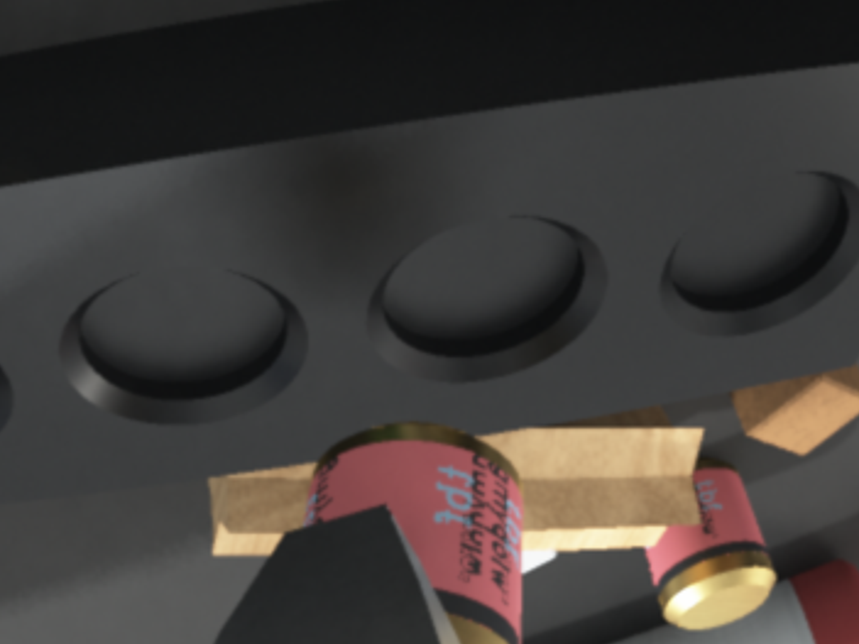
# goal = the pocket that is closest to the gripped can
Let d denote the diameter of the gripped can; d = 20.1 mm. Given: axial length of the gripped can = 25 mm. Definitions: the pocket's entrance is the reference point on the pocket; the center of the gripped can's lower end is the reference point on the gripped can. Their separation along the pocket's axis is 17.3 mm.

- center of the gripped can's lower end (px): [418, 474]
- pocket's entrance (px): [489, 305]
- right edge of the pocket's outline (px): [589, 279]
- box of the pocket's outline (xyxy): [385, 230, 589, 371]
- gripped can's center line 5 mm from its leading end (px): [414, 517]
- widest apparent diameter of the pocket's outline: 209 px
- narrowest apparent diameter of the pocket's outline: 132 px
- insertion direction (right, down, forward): [-0.08, -0.73, 0.68]
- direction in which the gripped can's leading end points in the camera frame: [0.17, -0.68, 0.71]
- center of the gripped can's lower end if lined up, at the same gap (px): [527, 442]
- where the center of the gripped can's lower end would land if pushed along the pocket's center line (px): [389, 337]
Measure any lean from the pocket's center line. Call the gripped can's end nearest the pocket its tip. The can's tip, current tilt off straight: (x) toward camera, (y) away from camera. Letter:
y
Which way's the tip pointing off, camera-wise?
Away from the camera.
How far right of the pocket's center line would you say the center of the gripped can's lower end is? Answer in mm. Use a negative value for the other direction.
-10.9
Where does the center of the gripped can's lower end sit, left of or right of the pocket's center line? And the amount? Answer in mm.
left, 10.9 mm
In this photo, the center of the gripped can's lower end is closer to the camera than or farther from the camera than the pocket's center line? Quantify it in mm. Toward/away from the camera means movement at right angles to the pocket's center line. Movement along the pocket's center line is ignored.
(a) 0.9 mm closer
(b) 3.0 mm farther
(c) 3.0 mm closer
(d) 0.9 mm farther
d
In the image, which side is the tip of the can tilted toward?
Right
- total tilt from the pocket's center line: 14°
